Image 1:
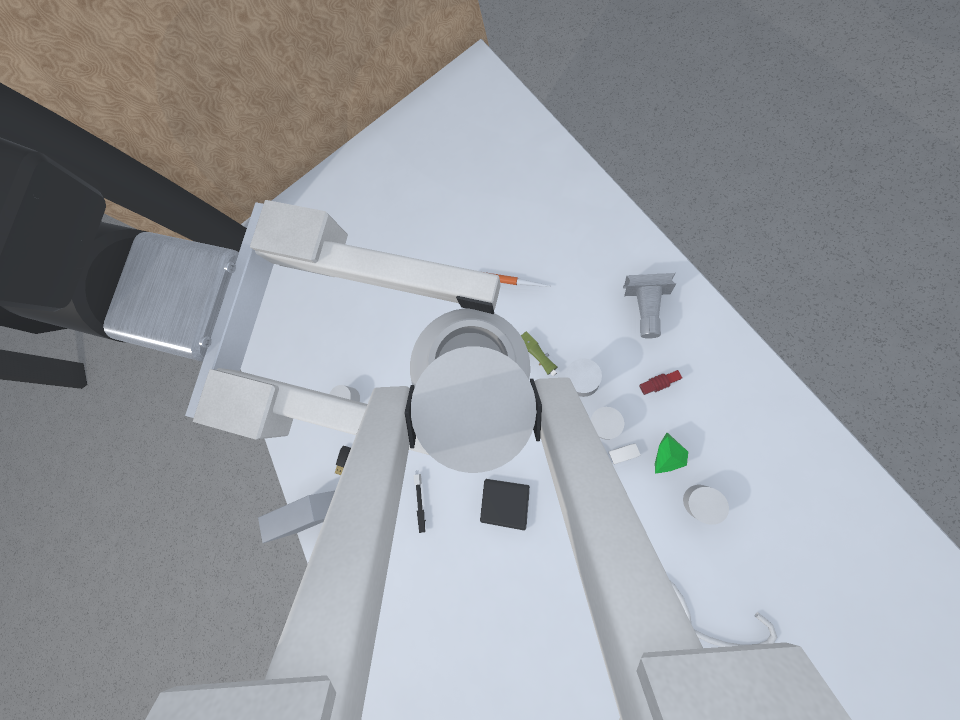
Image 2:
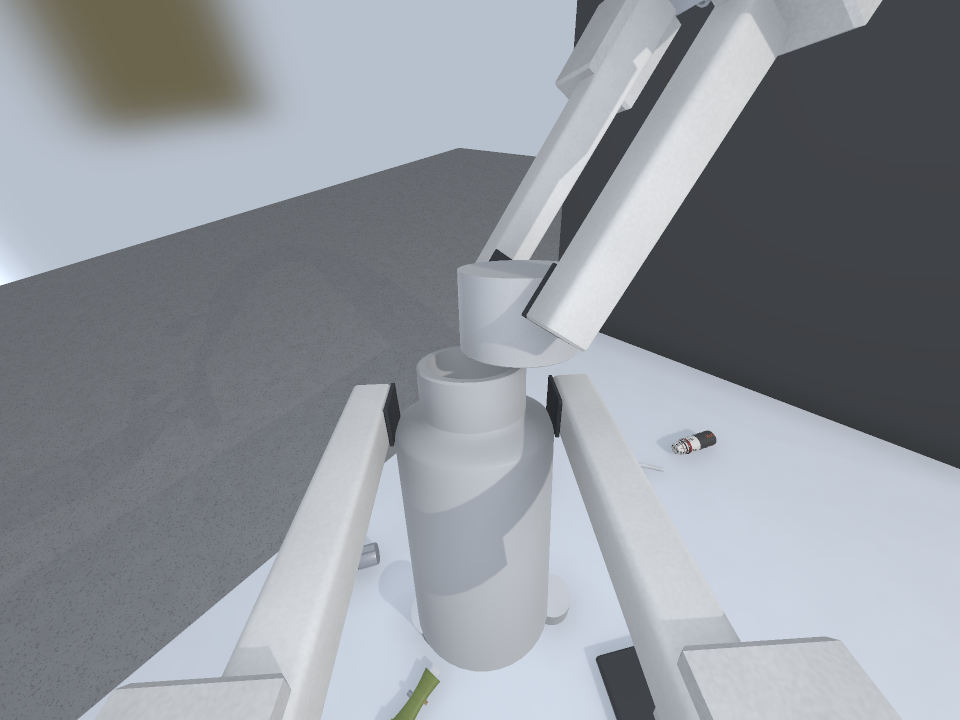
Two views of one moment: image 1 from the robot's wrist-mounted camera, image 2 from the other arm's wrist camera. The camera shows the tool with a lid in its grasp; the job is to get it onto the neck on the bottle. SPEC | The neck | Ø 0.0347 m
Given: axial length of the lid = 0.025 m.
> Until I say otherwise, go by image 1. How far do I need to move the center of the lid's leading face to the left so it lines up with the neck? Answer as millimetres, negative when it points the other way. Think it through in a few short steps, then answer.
Leading end at (473, 406), neck at (471, 362)
Gap along the axis ≈ 3.0 mm
Pushed straight on, it lands at (473, 405)
Its miss has a component of 1.2 px to the right
Scale that way ≈ 2.63 px/mm
Offset = 1.2 / 2.63 = 0.5 mm
So: 0.5
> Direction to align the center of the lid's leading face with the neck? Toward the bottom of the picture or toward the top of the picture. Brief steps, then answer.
Leading end at (473, 406), neck at (471, 362)
Gap along the axis ≈ 3.0 mm
Pushed straight on, it lands at (473, 405)
Its miss has a component of 43.2 px toward the bottom of the picture
Scale that way ≈ 2.63 px/mm
Offset = 43.2 / 2.63 = 16.4 mm
So: Up
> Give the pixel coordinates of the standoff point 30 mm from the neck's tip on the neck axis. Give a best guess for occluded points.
(474, 353)
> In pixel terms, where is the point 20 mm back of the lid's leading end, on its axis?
(473, 408)
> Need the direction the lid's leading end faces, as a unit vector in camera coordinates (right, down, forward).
[-0.02, 0.09, 1.00]
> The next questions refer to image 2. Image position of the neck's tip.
(471, 361)
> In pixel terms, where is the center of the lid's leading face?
(518, 345)
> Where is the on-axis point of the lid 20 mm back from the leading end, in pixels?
(520, 283)
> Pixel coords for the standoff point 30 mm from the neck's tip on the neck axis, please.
(466, 264)
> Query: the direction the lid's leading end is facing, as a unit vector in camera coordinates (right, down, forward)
[0.02, 0.93, 0.37]
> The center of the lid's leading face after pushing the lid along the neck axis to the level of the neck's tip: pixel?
(518, 354)
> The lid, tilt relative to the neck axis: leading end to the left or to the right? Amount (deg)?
Left, 1°
